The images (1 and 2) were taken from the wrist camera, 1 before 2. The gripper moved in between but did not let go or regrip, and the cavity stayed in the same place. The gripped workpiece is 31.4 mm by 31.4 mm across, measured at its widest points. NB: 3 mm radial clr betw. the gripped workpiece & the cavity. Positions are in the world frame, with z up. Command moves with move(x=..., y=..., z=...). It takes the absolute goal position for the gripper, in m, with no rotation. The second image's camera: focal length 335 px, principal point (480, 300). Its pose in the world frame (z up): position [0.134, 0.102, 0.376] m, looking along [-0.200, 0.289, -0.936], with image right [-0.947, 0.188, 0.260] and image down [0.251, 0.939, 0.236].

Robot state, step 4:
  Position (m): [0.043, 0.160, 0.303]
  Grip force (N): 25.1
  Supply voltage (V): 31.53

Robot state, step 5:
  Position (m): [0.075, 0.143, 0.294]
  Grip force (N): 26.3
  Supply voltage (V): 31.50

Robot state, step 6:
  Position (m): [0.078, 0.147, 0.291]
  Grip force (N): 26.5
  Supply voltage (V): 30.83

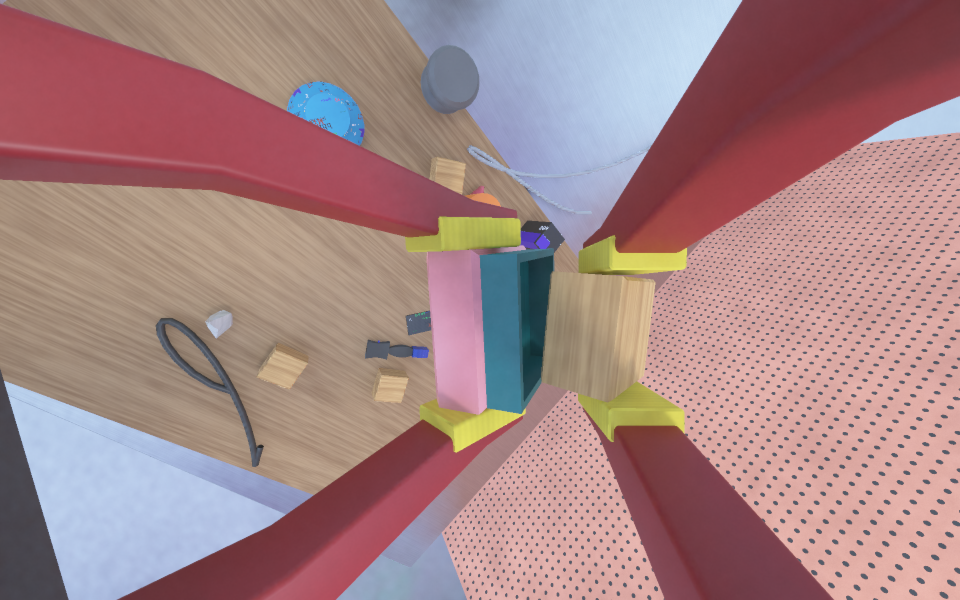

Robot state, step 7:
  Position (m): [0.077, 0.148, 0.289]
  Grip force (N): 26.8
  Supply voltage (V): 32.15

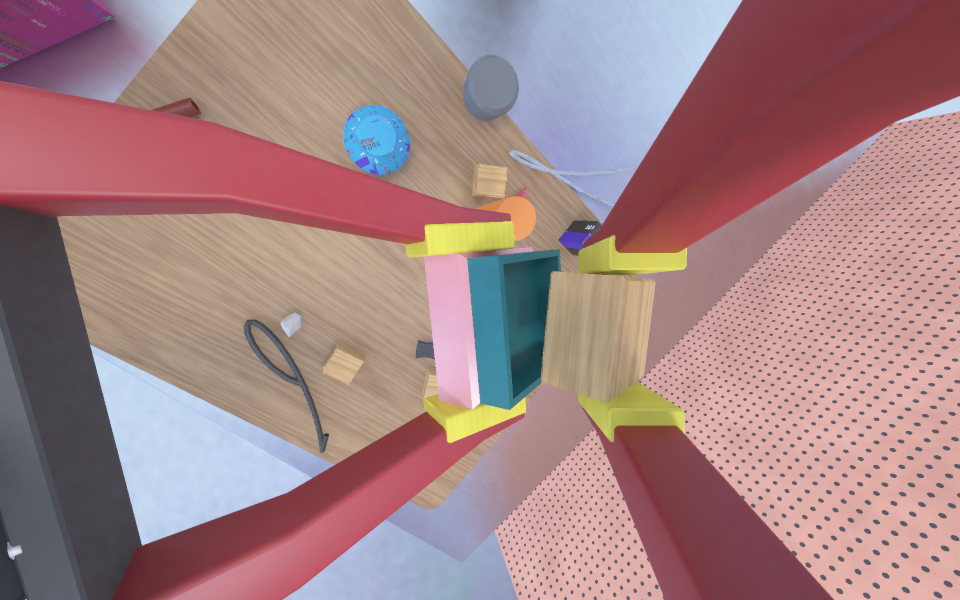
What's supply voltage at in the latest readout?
32.15 V
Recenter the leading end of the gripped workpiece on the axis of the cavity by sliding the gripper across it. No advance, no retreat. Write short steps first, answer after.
Now at [0.077, 0.148, 0.289]
Move by [0.004, -0.003, 0.004]
x: 0.077 + 0.004 = 0.081
y: 0.148 - 0.003 = 0.145
z: 0.289 + 0.004 = 0.293
Answer: move(x=0.081, y=0.145, z=0.293)
